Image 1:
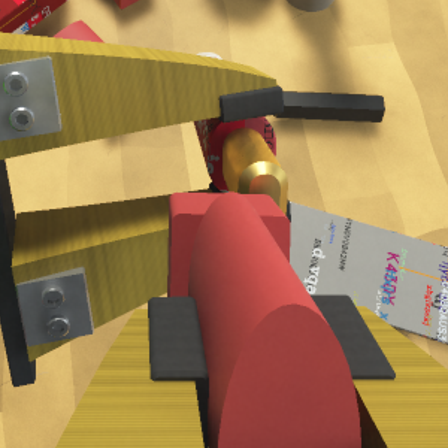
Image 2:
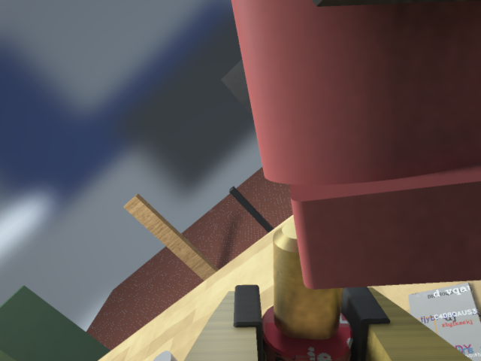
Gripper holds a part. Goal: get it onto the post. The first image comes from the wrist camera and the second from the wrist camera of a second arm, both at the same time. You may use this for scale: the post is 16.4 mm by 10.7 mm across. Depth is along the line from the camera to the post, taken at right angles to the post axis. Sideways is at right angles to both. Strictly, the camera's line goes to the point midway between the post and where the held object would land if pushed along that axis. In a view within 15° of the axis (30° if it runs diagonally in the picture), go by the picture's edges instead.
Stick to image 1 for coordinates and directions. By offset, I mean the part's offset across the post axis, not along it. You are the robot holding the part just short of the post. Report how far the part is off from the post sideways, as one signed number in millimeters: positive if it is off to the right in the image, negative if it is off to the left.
-12.8 mm
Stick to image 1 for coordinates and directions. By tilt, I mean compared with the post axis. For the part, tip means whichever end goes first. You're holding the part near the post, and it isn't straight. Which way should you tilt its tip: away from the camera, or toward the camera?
toward
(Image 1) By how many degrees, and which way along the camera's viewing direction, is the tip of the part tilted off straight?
8.2° away from the camera
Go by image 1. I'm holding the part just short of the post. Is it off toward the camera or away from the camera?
It's off away from the camera.
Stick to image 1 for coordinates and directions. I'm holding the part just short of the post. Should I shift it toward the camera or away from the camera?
I should shift it toward the camera.
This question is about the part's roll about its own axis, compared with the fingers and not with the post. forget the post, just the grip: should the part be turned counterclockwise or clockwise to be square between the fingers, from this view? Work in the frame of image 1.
counterclockwise
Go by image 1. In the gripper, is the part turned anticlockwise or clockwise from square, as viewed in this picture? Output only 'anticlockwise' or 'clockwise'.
clockwise
